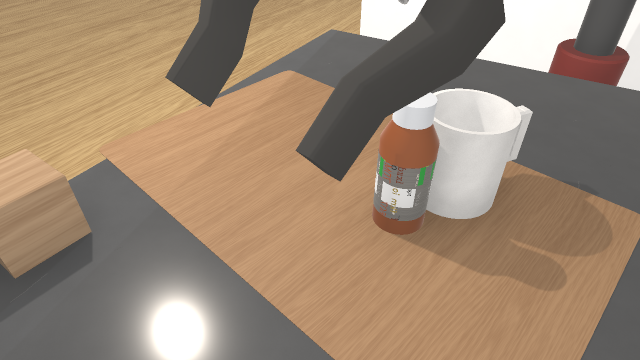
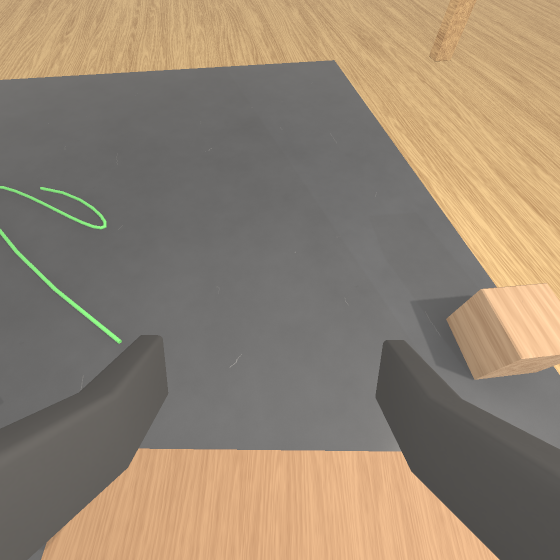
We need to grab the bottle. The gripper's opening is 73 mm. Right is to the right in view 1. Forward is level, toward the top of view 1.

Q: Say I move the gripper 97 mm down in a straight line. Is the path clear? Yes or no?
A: Yes
